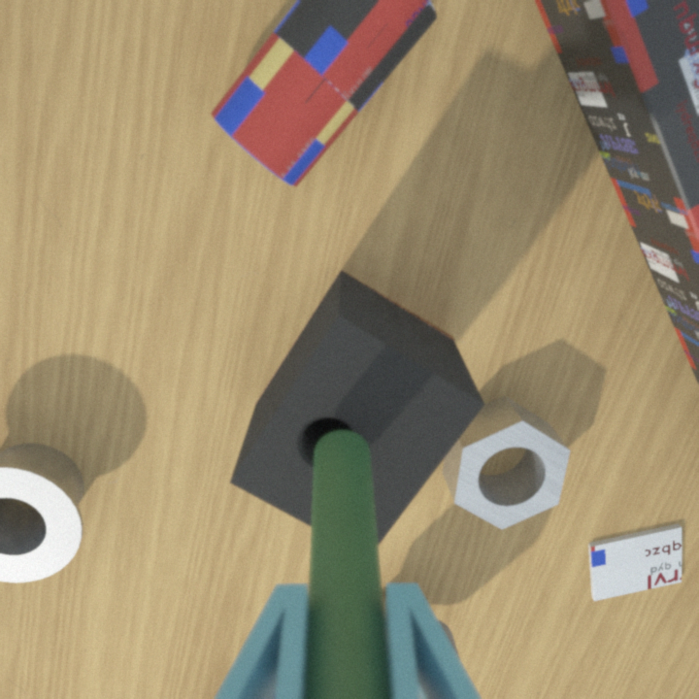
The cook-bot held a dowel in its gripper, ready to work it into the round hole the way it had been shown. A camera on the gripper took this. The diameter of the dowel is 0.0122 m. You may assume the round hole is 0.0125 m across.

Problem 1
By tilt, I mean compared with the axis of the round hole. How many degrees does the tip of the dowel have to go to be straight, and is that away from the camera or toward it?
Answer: 6°, away from the camera
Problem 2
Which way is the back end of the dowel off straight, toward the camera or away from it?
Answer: Away from the camera, by 6°.
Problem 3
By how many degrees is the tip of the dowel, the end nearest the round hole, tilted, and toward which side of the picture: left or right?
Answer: 2° to the left
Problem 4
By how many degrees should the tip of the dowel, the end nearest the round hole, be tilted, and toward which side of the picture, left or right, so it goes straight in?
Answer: 2° to the right
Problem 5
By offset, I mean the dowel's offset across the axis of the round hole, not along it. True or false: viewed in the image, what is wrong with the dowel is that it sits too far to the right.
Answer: True
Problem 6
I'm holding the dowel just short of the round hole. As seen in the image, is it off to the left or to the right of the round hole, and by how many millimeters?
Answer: To the right, 3.2 mm
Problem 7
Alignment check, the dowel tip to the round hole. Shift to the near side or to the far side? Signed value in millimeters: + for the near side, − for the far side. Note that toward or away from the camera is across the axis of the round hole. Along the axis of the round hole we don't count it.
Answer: -0.2
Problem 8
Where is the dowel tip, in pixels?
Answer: (342, 454)
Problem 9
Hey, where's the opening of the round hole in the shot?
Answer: (328, 443)
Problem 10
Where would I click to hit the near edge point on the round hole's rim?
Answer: (329, 418)
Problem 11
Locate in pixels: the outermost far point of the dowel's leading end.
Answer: (341, 476)
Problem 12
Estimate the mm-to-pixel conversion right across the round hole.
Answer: 4.4
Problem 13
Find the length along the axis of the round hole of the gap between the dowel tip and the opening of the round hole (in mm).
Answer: 5.2
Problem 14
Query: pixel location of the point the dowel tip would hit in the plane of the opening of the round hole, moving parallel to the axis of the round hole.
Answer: (342, 443)
